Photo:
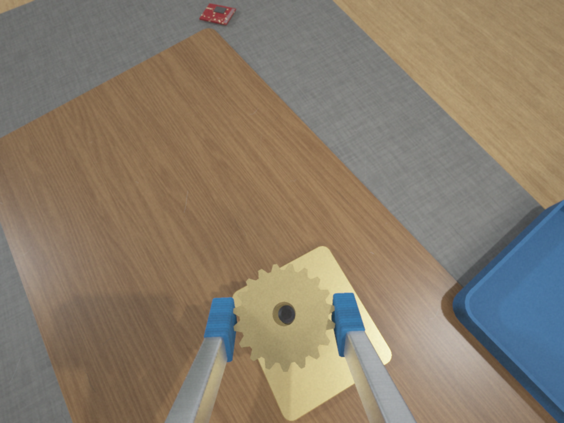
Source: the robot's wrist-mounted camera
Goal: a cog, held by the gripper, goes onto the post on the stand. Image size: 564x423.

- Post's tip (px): (286, 313)
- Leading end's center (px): (284, 315)
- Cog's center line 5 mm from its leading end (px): (284, 314)
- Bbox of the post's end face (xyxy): [281, 308, 291, 319]
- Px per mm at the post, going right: 1.7
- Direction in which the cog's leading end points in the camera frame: [0.01, 0.41, 0.91]
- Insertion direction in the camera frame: [0.06, 0.37, 0.93]
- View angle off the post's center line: 4°
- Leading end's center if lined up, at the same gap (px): (283, 310)
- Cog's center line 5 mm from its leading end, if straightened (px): (283, 315)
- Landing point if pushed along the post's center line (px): (286, 317)
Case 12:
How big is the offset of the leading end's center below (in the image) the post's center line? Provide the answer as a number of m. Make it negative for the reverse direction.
0.002
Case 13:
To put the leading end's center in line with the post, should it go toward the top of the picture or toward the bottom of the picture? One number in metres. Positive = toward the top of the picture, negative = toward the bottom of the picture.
0.002
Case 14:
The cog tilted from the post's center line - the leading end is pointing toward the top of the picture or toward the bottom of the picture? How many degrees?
2° down
